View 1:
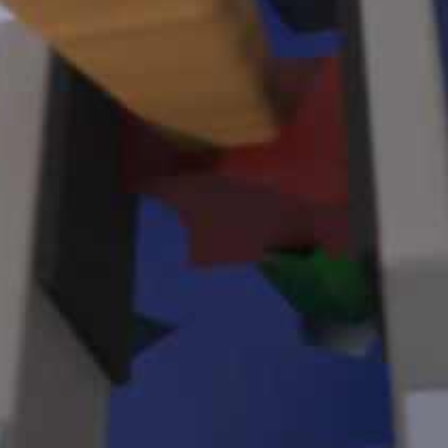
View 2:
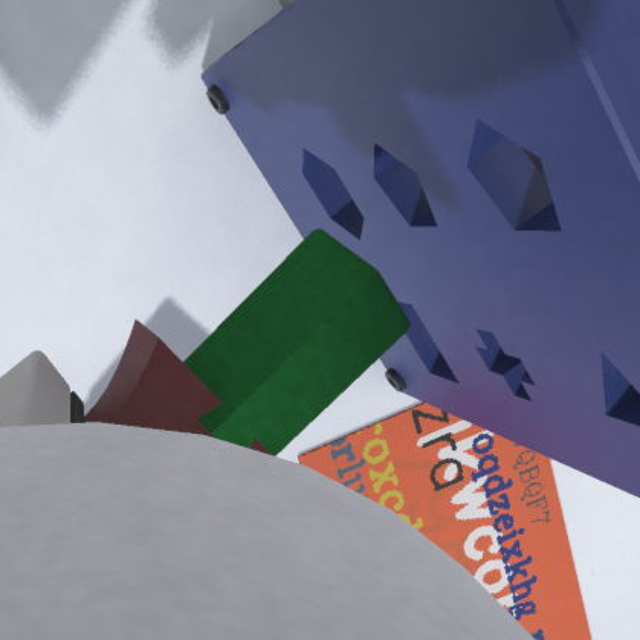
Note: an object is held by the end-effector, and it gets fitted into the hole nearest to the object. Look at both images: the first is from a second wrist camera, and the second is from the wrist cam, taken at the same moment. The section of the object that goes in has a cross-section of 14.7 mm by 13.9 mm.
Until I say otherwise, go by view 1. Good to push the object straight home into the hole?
Not yet. Tilt the object's rear end 8 degrees right, pivoting on its leading end. Twist it 5 degrees counterclockwise, as seen from its rear end. Move the object 2 mm left and 4 mm away from the camera. Then slide it straight in.
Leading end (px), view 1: (343, 276)
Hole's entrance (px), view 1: (341, 309)
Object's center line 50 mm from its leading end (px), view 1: (204, 82)
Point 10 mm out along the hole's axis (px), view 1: (331, 281)
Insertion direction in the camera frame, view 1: [0.23, 0.47, 0.85]
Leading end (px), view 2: (360, 278)
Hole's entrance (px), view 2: (511, 181)
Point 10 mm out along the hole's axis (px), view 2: (432, 242)
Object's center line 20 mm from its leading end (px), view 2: (224, 411)
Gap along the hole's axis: 19 mm
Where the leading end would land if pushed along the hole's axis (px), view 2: (516, 158)
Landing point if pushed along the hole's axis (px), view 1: (362, 329)
